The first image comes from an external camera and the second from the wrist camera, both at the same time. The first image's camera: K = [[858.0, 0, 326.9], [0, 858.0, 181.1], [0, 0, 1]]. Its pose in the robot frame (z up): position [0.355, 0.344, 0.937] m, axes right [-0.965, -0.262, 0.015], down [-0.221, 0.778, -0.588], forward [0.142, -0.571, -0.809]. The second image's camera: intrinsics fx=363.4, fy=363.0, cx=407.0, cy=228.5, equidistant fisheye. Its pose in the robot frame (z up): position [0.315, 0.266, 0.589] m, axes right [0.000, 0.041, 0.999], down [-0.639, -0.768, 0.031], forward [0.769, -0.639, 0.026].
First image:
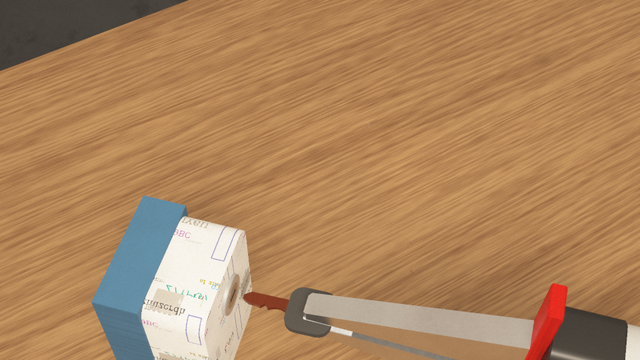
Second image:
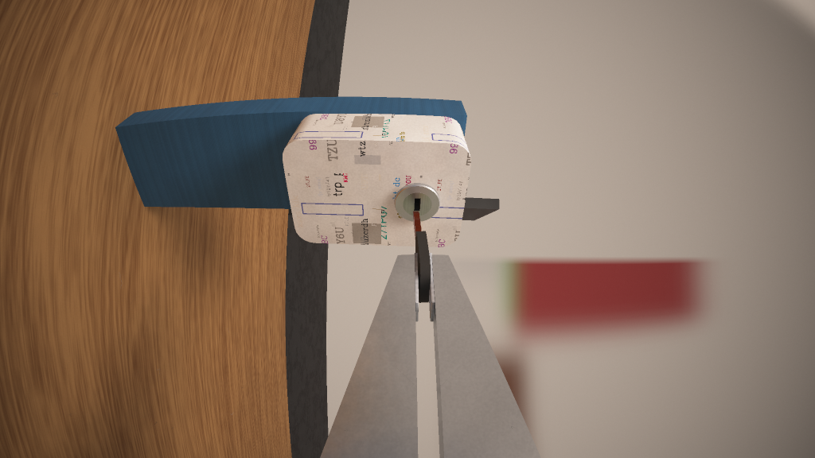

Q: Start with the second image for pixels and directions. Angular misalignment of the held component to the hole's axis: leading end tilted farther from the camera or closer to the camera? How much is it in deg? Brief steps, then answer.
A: If it were straight, the held component would be seen about 37° from end-on
It's seen about 38° from end-on
Its rear end leans 38 - 37 = 1° farther from the camera, so its leading end points closer to the camera
Answer: Closer, 1°

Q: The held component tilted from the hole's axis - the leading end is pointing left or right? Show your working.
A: Leading end at (415, 212)
30 mm back along its center line: (422, 264)
If it were straight, that would be at (417, 264)
The difference has a component of 4.8 px right
At about 2.86 px/mm, that's 4.8 / 2.86 = 1.7 mm
Its rear end leans asin(1.7 / 30) = 3° that way, so its leading end points left
Answer: Left

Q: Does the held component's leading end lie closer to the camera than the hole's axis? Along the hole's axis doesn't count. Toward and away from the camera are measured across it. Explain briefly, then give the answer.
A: The second image: leading end at (415, 212), hole at (417, 204)
The first image: leading end at (243, 297), hole at (232, 295)
Let g be the gap along the axis, d the offset away from the second image's camera, and s the offset to the right in the second image
s ≈ -0.8 mm
In the second image it looks 3.4 mm out along the axis: 0.59 g + 0.81 d = 3.4
In the first image it looks 4.9 mm out along the axis: 0.98 g + 0.08 d - 0.2 s = 4.9
Solving: g = 4.8 mm, d = 0.7 mm
Answer: No
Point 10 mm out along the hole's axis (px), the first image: (254, 300)
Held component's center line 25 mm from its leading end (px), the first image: (297, 309)
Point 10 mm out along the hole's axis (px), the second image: (417, 219)
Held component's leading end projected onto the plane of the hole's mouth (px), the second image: (415, 206)
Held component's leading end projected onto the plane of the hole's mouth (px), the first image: (233, 294)

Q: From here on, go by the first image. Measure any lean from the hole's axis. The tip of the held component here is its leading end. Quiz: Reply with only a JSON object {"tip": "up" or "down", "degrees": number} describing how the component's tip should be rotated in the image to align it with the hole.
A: {"tip": "up", "degrees": 2}
